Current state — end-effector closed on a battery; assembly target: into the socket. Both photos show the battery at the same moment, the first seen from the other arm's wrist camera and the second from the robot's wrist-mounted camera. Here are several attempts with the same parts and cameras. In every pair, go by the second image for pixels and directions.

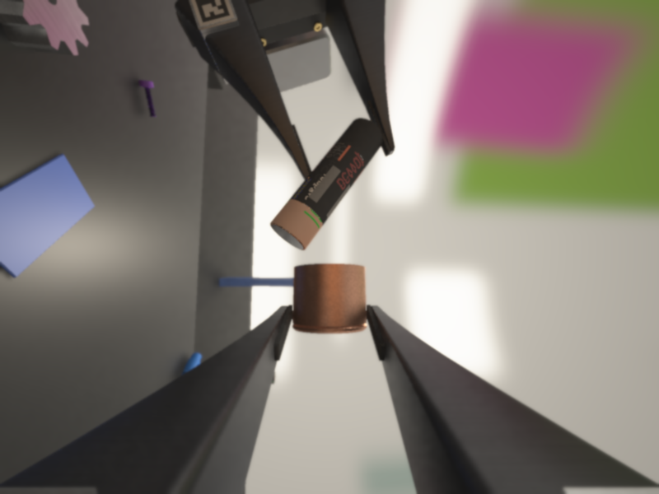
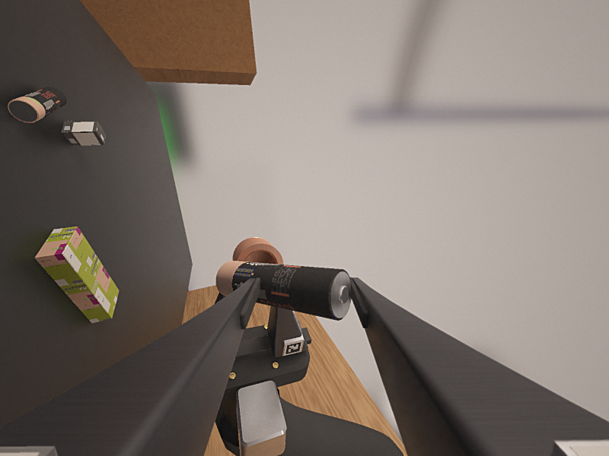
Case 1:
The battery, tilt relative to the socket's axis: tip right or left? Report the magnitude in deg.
left, 34 degrees
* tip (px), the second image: (230, 278)
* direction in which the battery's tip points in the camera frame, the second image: [-0.81, 0.03, 0.59]

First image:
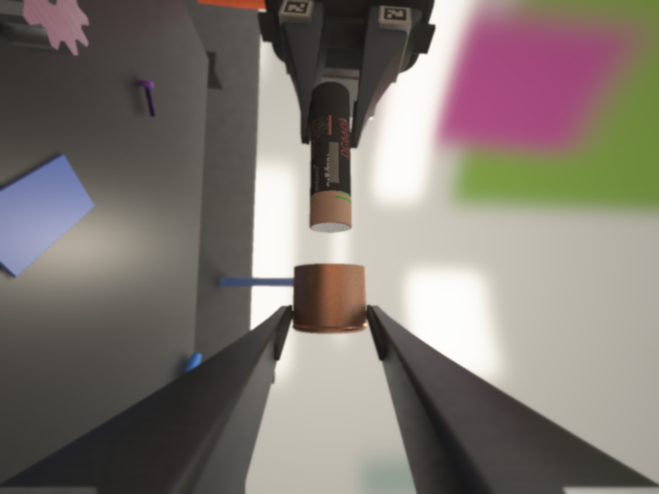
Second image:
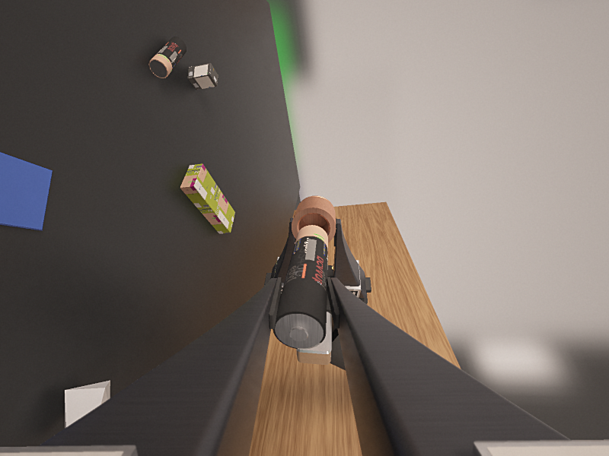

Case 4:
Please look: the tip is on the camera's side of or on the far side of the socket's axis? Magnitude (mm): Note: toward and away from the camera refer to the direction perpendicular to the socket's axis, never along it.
camera's side, 1.7 mm

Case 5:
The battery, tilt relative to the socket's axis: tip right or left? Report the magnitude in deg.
0 degrees
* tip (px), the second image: (312, 238)
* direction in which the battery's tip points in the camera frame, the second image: [0.10, -0.44, 0.89]

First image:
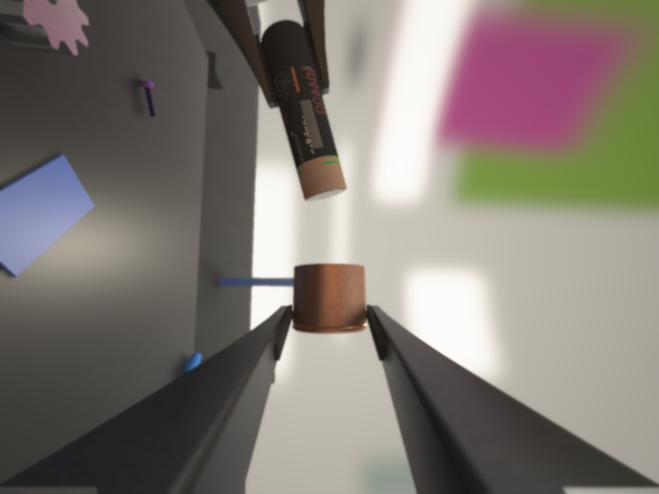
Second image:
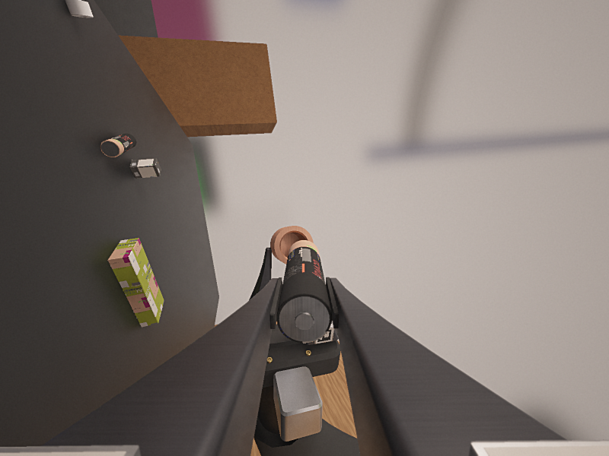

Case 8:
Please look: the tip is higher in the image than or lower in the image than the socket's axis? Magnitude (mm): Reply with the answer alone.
lower, 4.0 mm

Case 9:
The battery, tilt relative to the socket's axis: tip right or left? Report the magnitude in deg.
right, 15 degrees
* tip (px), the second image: (303, 254)
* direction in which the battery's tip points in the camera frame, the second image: [-0.01, -0.22, 0.98]
